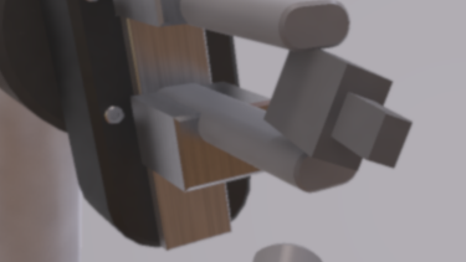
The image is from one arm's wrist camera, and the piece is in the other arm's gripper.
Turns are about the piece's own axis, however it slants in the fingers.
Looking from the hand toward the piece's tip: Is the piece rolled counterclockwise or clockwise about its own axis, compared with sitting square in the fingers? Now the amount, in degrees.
27° counterclockwise
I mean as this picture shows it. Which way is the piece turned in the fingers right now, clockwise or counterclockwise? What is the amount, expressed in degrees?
27° clockwise
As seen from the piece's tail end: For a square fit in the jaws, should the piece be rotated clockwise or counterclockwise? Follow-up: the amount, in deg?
27° clockwise
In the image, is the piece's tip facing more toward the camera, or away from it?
toward
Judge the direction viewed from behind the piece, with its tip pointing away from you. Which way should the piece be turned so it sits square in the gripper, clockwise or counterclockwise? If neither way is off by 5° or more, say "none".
clockwise
